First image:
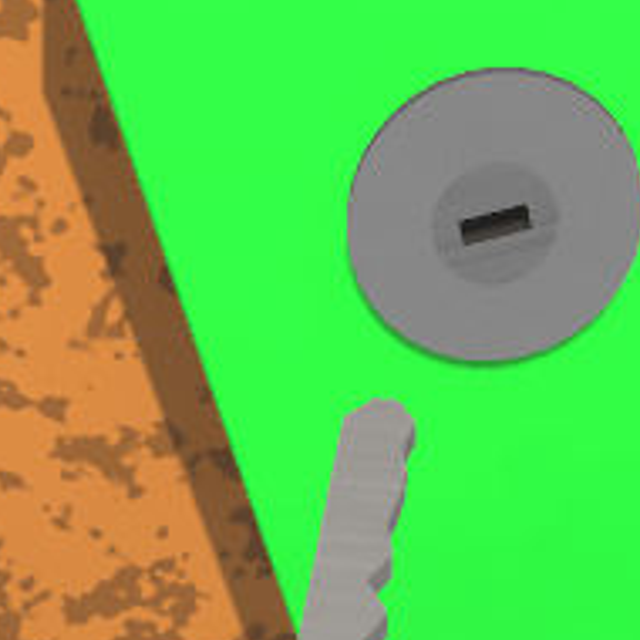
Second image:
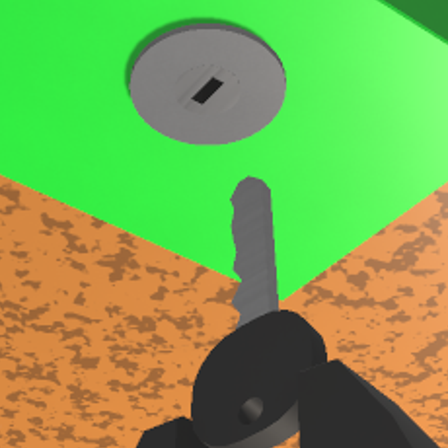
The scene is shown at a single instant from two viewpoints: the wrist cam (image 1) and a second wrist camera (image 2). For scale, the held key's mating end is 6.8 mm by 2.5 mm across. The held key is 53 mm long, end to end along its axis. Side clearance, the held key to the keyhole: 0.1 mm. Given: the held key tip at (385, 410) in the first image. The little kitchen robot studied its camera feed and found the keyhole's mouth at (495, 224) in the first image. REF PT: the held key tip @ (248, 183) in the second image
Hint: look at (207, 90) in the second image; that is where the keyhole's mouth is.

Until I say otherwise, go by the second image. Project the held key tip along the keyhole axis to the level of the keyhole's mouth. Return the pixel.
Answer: (247, 51)
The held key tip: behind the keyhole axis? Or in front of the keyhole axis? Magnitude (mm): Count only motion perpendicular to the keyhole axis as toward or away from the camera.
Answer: in front, 10 mm
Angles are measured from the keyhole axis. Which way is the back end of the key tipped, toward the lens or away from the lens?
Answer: Toward the lens
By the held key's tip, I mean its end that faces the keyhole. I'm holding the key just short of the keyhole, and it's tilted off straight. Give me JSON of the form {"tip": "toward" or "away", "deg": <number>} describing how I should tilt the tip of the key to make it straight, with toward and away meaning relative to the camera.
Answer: {"tip": "toward", "deg": 11}
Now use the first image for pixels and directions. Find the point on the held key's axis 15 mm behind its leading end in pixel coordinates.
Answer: (366, 520)
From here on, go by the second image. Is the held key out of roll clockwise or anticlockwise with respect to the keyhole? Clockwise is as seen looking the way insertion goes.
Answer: clockwise
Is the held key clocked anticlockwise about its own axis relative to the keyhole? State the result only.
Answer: no
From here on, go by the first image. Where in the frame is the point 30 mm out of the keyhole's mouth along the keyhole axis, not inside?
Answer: (519, 366)
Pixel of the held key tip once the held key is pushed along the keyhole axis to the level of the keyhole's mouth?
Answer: (377, 252)
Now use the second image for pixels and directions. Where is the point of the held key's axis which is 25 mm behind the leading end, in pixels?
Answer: (253, 287)
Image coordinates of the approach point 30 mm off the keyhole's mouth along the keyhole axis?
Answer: (204, 209)
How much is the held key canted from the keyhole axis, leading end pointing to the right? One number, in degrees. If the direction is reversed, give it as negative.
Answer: -1
